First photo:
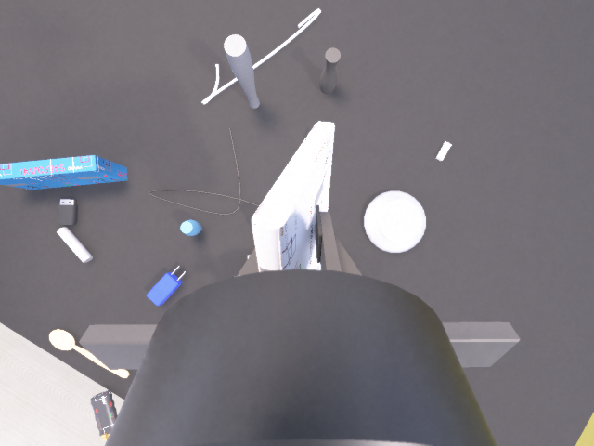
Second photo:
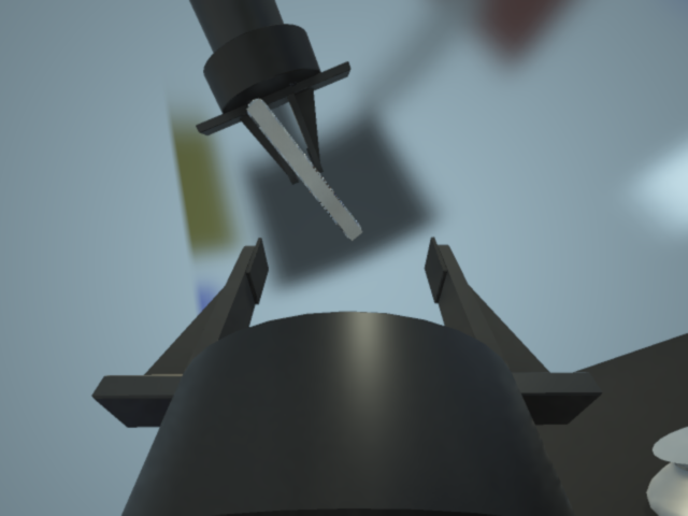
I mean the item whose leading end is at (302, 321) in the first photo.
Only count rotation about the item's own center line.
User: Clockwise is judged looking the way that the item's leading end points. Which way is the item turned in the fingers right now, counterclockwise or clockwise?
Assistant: clockwise

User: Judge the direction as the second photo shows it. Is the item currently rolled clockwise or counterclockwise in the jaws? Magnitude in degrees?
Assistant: 16° counterclockwise
